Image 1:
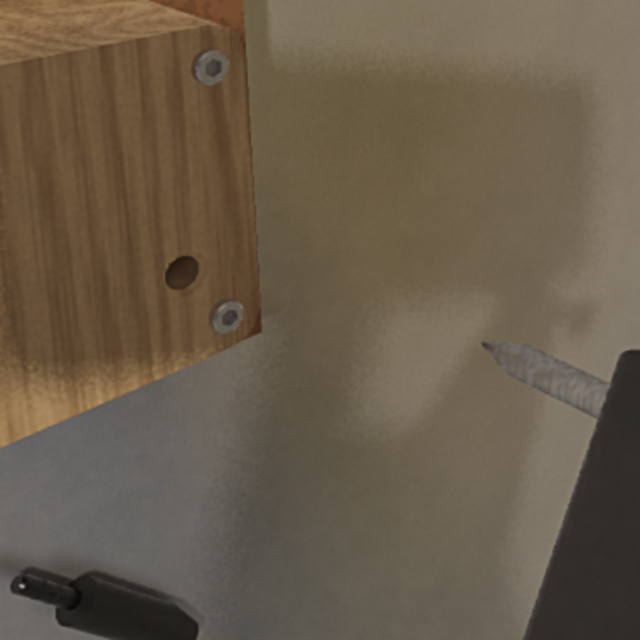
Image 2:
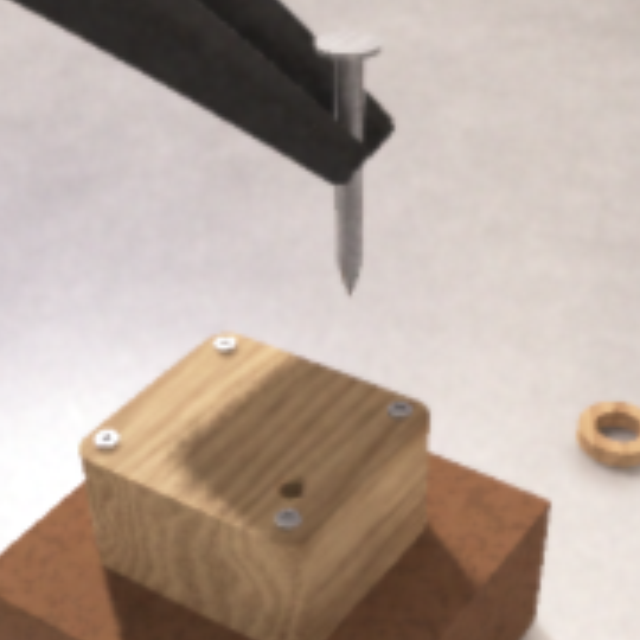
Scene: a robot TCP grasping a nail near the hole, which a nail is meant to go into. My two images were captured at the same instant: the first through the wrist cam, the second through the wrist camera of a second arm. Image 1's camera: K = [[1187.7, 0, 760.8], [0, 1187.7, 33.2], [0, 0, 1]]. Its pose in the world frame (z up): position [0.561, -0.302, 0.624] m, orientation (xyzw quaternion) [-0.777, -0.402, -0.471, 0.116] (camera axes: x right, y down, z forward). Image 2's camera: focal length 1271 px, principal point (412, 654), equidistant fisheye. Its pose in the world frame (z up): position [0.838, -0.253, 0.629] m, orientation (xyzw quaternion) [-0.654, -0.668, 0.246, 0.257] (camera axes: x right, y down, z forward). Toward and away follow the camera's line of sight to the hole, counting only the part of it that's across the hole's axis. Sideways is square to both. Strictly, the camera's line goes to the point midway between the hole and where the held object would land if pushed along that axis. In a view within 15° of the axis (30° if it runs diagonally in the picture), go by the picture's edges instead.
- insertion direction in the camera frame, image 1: [-0.82, -0.20, 0.53]
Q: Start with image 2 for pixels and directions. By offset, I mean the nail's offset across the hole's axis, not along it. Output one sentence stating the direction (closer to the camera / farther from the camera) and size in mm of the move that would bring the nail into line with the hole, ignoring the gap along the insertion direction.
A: Move it 7 mm farther from the camera.
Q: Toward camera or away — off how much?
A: 7 mm toward the camera.
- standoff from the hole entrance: 44 mm
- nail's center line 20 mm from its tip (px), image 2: (349, 178)
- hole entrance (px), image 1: (185, 274)
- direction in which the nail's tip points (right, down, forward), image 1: [-0.82, -0.20, 0.53]
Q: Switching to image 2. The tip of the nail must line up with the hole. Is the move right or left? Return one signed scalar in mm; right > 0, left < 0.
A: -10
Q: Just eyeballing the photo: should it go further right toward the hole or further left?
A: It should go further left.
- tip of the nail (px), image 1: (482, 343)
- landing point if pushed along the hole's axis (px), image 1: (268, 239)
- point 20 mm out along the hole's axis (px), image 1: (275, 323)
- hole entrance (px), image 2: (291, 486)
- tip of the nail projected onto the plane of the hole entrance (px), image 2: (352, 509)
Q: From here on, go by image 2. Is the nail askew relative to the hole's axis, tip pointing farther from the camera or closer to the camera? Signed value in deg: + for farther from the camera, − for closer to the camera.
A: 0
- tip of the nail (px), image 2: (349, 295)
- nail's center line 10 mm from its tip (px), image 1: (541, 371)
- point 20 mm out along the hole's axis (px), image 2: (286, 396)
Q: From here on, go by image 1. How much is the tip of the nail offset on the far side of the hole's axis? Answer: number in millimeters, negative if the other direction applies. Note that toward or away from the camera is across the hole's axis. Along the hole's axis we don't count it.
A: 9
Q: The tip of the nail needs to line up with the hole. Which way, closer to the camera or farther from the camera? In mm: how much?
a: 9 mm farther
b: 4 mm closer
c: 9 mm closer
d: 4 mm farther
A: c
